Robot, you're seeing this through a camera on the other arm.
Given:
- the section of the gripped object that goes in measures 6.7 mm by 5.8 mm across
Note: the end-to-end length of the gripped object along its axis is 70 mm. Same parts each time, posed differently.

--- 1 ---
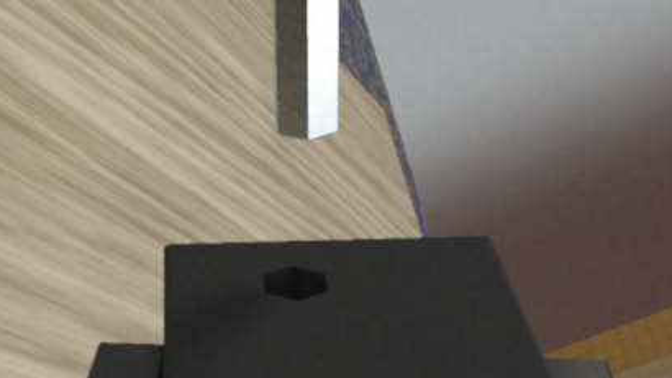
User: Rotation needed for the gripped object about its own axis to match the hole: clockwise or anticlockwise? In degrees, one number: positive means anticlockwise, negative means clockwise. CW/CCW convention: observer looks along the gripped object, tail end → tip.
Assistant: -1
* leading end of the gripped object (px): (305, 128)
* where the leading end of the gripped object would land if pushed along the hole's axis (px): (304, 262)

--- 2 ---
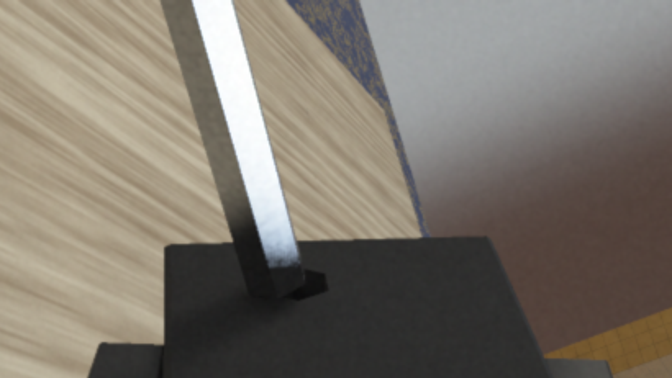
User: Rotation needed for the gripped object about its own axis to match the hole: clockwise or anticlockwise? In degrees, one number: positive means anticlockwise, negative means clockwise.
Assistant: 2
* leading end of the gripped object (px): (277, 283)
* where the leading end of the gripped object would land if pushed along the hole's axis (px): (277, 294)

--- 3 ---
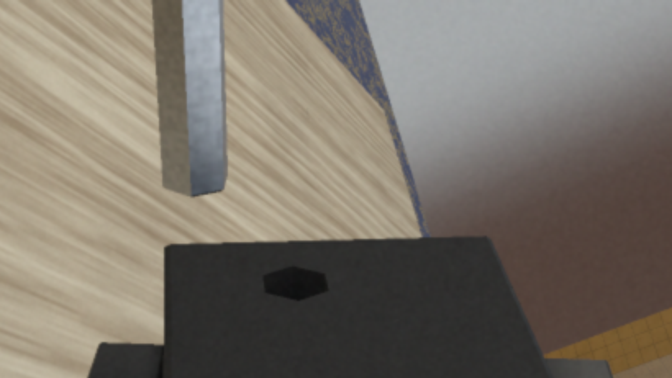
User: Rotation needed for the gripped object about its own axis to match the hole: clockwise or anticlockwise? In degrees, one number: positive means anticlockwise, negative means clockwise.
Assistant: 8
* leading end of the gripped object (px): (195, 184)
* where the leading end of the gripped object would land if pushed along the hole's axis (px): (200, 300)

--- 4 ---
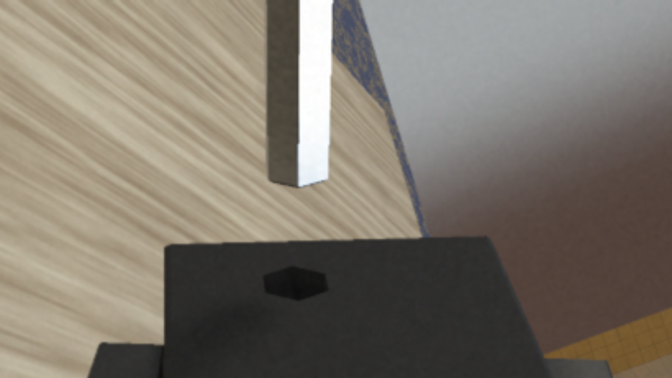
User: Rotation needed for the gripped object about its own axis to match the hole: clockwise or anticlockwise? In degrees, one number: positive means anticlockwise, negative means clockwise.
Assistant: 0
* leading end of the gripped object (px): (296, 176)
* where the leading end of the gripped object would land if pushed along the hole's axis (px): (295, 283)

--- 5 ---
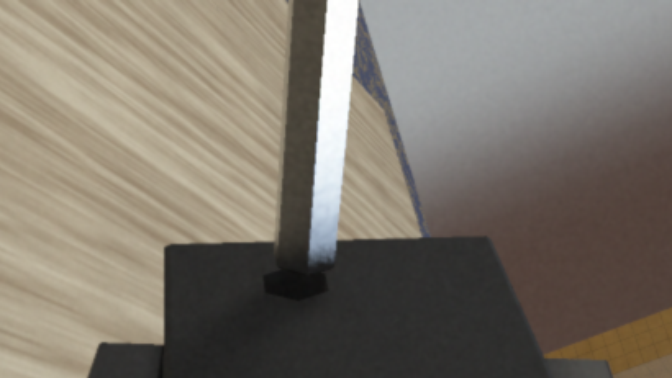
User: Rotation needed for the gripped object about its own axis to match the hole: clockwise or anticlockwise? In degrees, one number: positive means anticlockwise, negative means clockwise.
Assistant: -2
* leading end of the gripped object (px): (303, 263)
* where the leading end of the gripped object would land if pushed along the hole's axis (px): (303, 287)

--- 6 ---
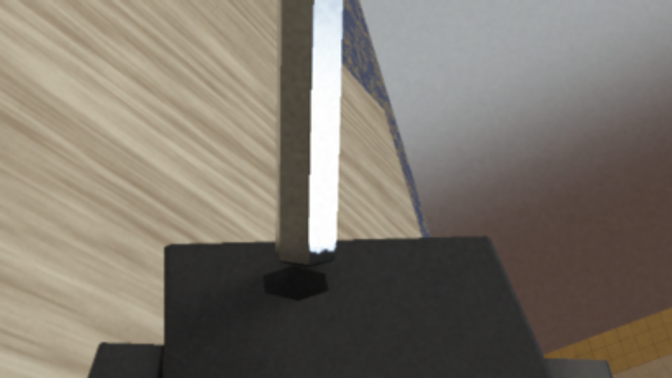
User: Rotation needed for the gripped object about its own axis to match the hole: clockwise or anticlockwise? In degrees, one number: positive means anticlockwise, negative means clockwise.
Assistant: -2
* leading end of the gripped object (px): (305, 258)
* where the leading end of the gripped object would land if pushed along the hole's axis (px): (304, 274)
